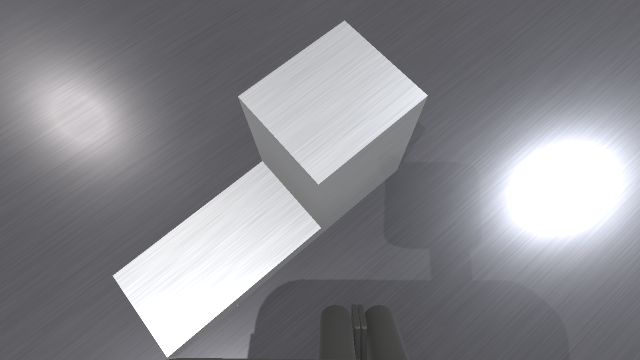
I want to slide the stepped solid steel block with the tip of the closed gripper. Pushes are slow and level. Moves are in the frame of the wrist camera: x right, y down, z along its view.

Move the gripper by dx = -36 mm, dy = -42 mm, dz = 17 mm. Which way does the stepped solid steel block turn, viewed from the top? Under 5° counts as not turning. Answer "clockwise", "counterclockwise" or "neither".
clockwise

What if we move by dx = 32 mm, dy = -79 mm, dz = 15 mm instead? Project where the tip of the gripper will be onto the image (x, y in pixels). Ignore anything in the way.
(436, 109)

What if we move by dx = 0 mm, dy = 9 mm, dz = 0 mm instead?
(356, 353)
